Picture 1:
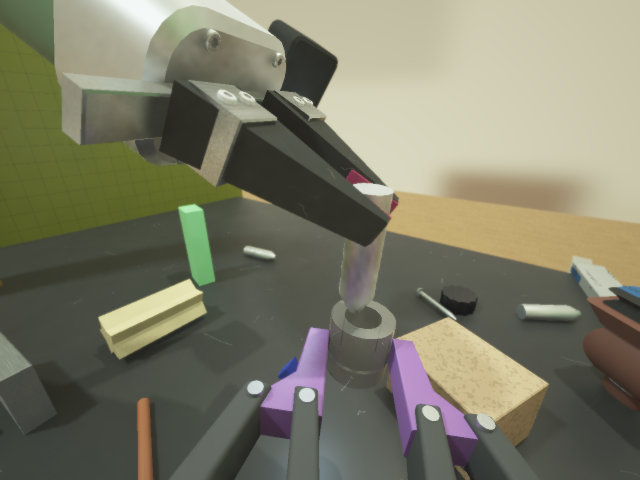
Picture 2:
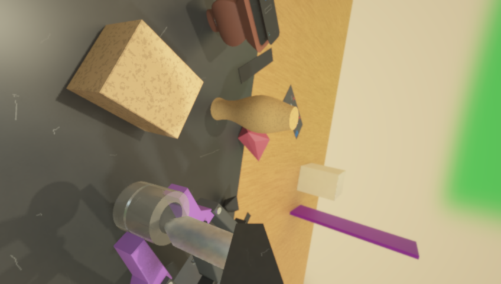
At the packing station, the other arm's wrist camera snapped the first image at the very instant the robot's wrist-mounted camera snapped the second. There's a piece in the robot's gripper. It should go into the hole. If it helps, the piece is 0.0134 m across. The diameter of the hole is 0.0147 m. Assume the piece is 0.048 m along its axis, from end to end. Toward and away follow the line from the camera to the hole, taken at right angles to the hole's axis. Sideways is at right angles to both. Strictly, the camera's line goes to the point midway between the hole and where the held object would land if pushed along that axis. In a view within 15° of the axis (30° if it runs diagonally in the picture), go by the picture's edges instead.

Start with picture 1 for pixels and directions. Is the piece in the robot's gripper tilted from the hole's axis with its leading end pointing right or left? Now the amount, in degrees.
0°
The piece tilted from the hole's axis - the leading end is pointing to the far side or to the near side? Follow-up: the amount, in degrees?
far side, 4°
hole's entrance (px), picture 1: (363, 316)
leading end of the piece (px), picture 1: (353, 308)
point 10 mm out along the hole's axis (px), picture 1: (367, 294)
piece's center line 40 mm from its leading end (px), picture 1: (368, 213)
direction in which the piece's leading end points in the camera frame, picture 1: [-0.06, 0.89, 0.45]
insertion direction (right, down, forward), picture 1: [-0.09, 0.92, 0.39]
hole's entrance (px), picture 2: (171, 217)
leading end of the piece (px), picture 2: (168, 225)
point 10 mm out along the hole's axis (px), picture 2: (187, 223)
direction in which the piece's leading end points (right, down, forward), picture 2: [-0.89, -0.18, 0.42]
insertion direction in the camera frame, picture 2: [-0.89, -0.12, 0.44]
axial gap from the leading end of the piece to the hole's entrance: 2.3 mm
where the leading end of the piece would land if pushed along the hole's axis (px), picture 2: (165, 223)
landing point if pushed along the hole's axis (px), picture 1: (353, 313)
